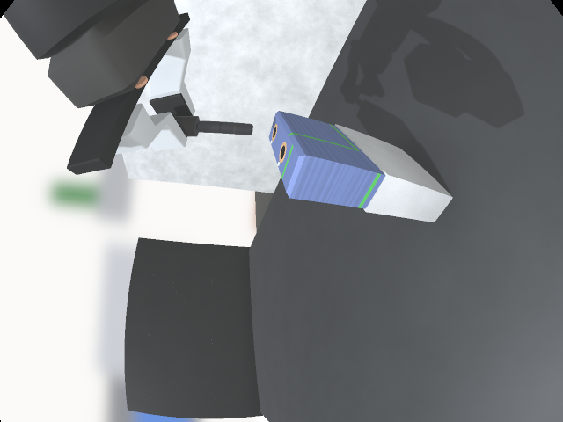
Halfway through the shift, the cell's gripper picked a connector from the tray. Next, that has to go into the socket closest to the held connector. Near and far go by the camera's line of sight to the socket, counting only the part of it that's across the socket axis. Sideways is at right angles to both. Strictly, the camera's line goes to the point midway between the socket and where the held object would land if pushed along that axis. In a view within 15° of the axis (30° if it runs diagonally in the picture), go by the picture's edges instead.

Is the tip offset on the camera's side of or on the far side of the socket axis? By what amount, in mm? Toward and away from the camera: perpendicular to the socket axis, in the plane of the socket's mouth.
Can't tell exactly from this view: somewhere between 6.0 mm to the camera's side and 6.0 mm to the far side. I'd look again from closer, or from another side.
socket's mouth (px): [274, 132]
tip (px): [252, 129]
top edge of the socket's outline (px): [275, 126]
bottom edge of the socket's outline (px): [273, 138]
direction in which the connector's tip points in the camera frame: [0.98, 0.06, 0.19]
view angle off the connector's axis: 89 deg
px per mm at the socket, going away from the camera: 0.4
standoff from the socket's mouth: 12.7 mm
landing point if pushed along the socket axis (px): [275, 134]
